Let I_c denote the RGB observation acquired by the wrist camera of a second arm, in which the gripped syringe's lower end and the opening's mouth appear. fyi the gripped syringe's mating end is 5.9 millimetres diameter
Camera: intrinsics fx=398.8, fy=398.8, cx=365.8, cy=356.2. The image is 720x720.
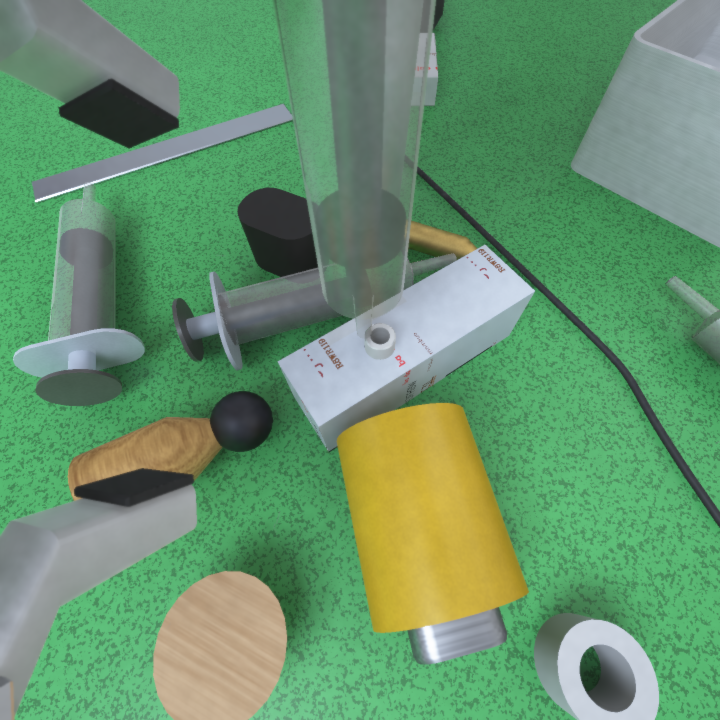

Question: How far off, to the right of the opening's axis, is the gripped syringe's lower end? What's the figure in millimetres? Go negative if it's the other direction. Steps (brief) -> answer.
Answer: Tip at [364, 332], opening at [380, 335]
Gap along the axis ≈ 1.1 mm
Pushed straight in, it lands at [364, 334]
Its miss has a component of 15.8 px to the left
Scale that way ≈ 3.11 px/mm
Offset = 15.8 / 3.11 = 5.1 mm
So: -5.1

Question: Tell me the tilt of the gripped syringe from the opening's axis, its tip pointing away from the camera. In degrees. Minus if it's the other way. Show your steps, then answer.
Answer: If it were straight, the gripped syringe would be seen about 31° from end-on
It's seen about 32° from end-on
Its top leans 32 - 31 = 1° further from the camera, so its tip points nearer to the camera
So: -1

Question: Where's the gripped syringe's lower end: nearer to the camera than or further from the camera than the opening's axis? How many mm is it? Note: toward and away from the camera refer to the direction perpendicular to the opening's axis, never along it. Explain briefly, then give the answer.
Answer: Tip at [364, 332], opening at [380, 335]
Gap along the axis ≈ 1.1 mm
Pushed straight in, it lands at [364, 334]
Its miss has a component of 1.8 px further from the camera
Scale that way ≈ 2.67 px/mm
Offset = 1.8 / 2.67 = 0.7 mm
So: Further, 0.7 mm
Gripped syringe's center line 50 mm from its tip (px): [360, 204]
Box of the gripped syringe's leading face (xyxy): [356, 326, 371, 338]
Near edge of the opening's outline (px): [380, 344]
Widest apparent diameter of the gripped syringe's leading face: 15 px
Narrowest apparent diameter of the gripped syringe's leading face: 12 px
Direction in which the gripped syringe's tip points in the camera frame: [0.01, 0.48, 0.88]
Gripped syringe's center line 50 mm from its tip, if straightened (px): [359, 208]
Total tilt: 1 degree
